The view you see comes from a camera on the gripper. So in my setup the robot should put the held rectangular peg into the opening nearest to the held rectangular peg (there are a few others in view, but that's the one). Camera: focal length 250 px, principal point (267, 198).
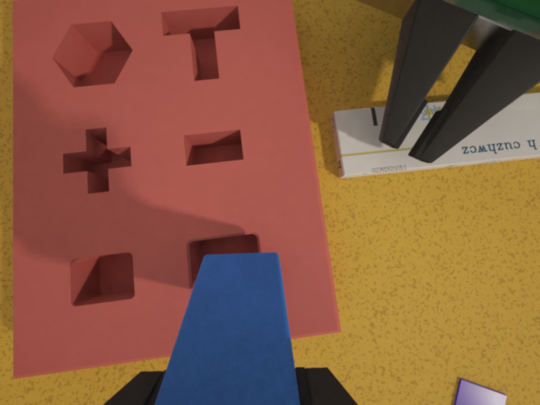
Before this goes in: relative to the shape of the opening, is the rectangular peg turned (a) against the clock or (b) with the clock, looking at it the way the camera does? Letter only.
b
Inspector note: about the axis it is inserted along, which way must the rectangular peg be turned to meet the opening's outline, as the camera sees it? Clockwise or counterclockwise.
counterclockwise
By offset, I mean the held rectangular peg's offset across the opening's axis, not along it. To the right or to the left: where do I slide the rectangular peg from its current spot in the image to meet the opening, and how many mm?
To the left, 8.1 mm
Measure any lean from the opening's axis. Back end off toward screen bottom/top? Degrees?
Toward screen bottom, 29°
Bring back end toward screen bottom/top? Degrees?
Toward screen top, 29°
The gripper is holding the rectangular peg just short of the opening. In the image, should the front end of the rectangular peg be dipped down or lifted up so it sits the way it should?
down
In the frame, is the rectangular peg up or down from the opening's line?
It's down from the line in the frame.
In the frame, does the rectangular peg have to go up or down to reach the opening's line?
It has to go up in the frame.
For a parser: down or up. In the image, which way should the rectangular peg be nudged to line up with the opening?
up
